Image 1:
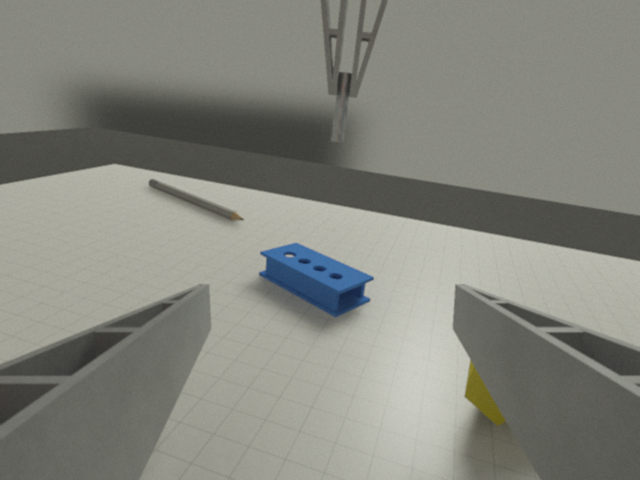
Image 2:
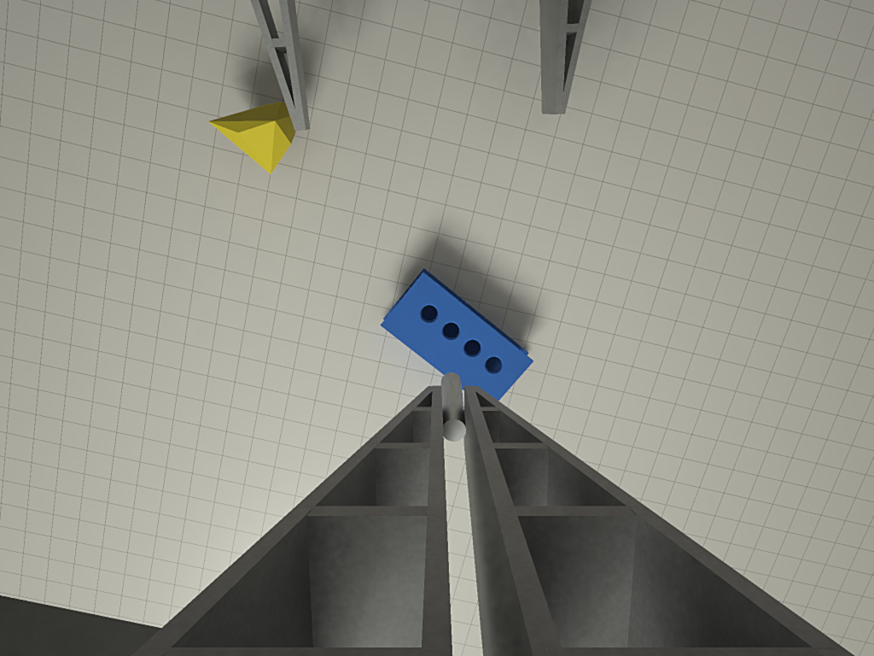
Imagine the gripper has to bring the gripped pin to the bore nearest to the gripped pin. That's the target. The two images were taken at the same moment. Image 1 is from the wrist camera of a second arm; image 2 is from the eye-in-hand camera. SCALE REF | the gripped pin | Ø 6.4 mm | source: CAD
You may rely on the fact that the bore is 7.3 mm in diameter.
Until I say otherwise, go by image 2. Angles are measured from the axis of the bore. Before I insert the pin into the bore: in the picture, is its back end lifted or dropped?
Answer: Dropped

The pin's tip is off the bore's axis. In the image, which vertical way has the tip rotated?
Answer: Up

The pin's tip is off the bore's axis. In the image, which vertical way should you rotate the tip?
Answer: Down

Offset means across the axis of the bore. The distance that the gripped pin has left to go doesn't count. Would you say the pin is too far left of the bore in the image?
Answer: Yes

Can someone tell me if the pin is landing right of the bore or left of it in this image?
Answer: It's landing left of it.

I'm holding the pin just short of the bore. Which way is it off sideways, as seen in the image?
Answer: Left.
